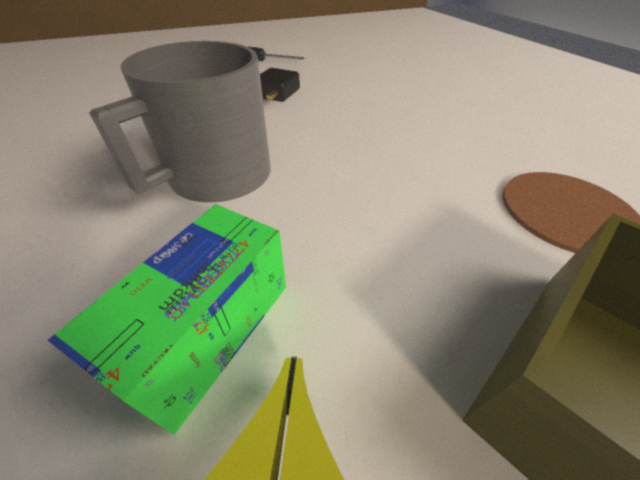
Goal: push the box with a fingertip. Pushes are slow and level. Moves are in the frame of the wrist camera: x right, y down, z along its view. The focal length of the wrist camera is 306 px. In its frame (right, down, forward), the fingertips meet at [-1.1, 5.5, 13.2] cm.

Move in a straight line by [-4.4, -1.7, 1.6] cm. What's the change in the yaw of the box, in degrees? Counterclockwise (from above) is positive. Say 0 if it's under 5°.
0
